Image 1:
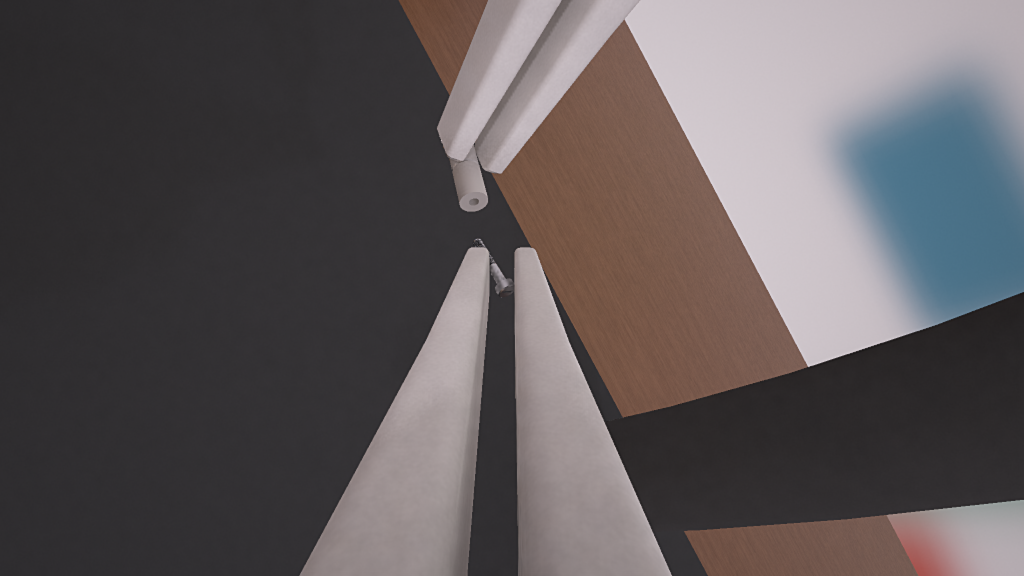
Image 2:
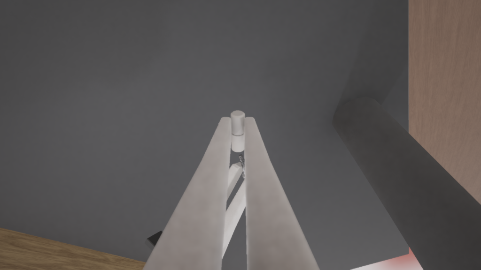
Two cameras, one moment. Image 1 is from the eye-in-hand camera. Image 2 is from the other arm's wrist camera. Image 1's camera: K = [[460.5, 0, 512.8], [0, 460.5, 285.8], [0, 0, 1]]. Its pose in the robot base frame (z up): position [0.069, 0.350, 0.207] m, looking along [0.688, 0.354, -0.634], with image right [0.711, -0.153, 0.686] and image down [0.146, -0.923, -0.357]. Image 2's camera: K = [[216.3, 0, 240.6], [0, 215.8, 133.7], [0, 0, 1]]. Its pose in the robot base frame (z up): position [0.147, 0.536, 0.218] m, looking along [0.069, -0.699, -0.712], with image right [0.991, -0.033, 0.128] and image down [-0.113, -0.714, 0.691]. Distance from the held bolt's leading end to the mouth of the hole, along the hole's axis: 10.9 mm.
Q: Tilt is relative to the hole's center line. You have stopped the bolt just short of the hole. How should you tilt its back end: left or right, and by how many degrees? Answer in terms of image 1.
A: Left, 16°
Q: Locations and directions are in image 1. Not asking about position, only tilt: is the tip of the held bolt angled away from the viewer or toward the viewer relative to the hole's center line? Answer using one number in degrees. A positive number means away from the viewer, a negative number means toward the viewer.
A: -2
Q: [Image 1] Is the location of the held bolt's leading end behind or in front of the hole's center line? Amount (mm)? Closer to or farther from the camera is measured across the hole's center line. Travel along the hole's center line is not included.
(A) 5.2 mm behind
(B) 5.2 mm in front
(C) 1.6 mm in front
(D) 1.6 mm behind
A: A
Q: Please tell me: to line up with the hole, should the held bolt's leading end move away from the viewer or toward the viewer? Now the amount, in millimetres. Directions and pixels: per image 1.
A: Toward, 5.2 mm
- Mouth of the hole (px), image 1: (473, 202)
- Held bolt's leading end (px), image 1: (476, 241)
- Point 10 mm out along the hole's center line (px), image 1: (480, 227)
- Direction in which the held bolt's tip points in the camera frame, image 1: [-0.48, -0.76, 0.43]
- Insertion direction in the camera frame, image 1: [-0.23, -0.84, 0.49]
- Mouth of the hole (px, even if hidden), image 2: (238, 148)
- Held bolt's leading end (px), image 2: (240, 155)
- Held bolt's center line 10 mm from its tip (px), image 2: (243, 166)
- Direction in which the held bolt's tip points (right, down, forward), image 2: [-0.23, -0.88, -0.43]
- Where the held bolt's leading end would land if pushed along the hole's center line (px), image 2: (240, 143)
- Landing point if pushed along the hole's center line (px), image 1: (470, 214)
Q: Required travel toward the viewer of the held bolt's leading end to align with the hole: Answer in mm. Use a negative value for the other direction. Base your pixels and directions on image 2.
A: 5.3
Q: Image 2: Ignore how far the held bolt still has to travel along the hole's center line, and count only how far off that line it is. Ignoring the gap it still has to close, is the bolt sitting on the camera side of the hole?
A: No
